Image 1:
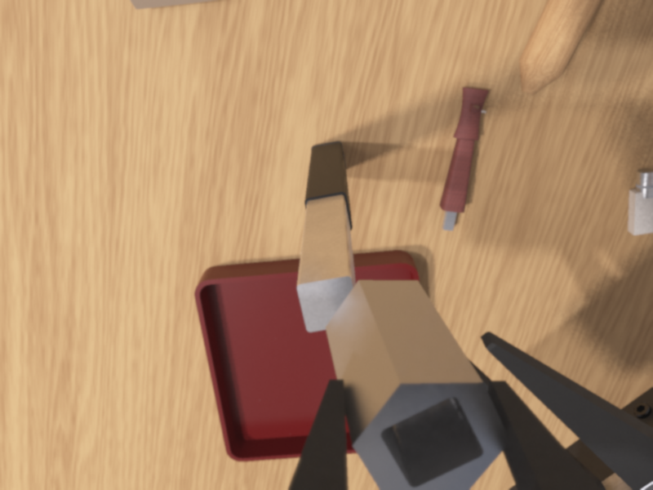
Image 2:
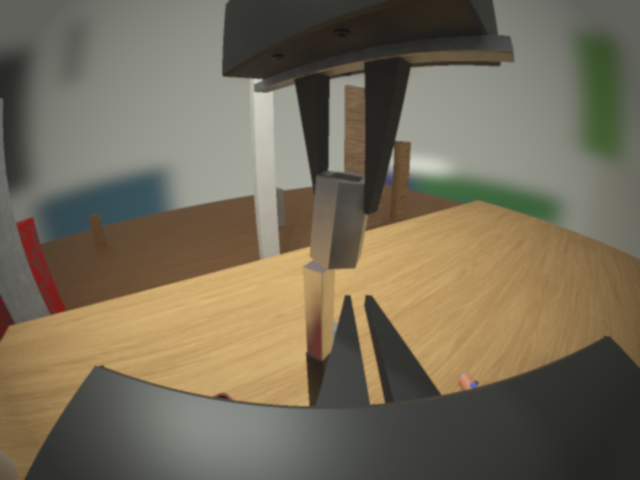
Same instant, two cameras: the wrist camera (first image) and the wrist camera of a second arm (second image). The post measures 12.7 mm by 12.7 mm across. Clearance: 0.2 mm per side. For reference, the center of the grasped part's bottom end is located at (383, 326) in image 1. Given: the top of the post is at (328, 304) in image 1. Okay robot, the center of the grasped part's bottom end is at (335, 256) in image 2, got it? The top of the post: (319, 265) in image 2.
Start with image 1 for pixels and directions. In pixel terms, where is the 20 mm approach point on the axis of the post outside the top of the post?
(328, 350)
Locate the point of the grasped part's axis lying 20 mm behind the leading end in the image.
(405, 377)
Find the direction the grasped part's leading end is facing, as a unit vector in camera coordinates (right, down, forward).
[-0.11, -0.35, 0.93]
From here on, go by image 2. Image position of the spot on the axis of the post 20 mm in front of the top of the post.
(318, 229)
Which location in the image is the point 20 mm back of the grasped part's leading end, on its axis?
(341, 217)
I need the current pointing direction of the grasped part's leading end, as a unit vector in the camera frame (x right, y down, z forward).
[-0.09, 0.89, 0.44]
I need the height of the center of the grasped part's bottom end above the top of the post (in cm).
0.92
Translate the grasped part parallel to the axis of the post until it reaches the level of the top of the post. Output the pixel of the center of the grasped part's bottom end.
(335, 273)
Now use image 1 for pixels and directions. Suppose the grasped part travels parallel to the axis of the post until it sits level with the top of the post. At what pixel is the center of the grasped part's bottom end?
(379, 306)
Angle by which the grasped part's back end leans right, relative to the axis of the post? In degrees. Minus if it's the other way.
6.6
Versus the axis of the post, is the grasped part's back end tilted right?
Yes
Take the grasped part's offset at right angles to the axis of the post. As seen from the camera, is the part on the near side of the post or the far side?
far
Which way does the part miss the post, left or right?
right
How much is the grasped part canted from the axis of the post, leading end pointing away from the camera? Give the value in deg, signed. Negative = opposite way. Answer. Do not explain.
0.6
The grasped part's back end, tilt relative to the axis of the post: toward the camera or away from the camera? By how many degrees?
0.6° toward
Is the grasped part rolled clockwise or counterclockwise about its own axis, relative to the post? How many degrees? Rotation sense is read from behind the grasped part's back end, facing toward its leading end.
15.7° counterclockwise
